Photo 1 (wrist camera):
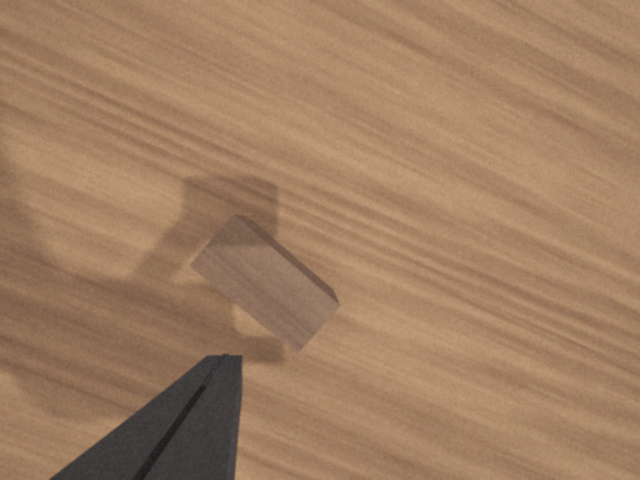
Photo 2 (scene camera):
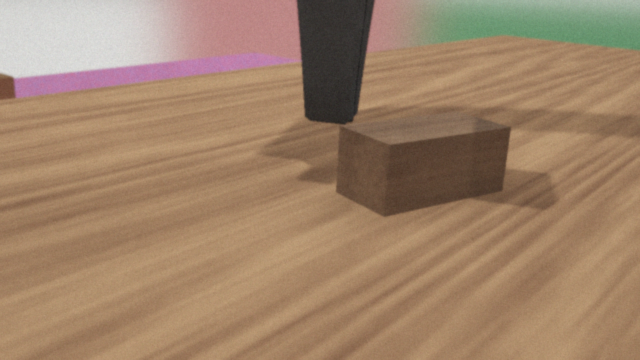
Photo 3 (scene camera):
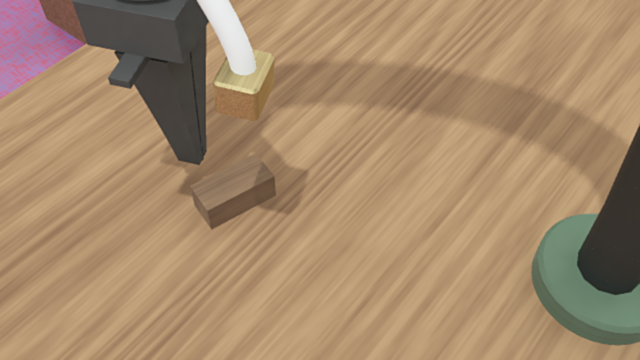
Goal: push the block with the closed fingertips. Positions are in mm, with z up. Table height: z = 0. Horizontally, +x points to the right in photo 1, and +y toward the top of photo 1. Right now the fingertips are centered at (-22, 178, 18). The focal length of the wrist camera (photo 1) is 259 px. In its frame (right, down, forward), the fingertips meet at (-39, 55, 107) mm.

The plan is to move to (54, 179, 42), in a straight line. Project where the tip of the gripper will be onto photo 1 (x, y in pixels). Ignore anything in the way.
(436, 405)

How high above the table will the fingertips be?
42 mm

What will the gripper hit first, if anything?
Nothing
